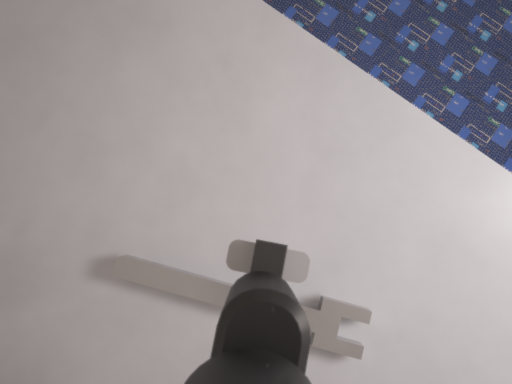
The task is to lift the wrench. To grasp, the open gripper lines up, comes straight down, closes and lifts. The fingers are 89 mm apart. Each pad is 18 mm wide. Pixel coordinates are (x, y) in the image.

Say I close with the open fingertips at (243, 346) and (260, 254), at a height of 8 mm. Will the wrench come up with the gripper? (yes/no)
yes
